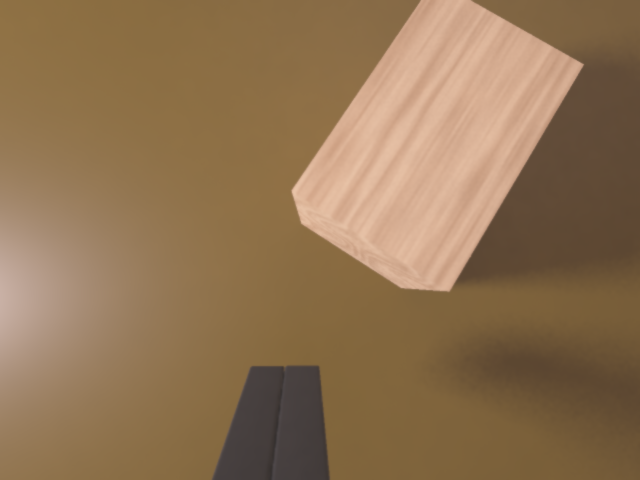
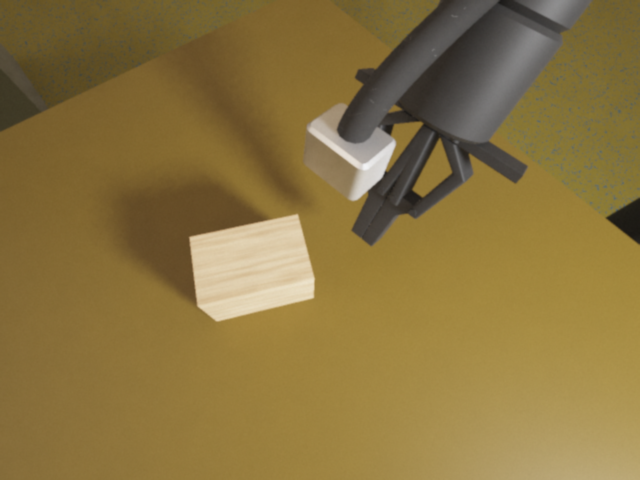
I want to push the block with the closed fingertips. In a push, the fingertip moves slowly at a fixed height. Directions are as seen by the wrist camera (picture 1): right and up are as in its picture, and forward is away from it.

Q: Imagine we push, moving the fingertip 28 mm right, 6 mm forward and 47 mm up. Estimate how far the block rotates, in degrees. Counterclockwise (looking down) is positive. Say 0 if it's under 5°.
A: 0

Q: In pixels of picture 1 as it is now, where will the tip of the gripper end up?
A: [377, 225]
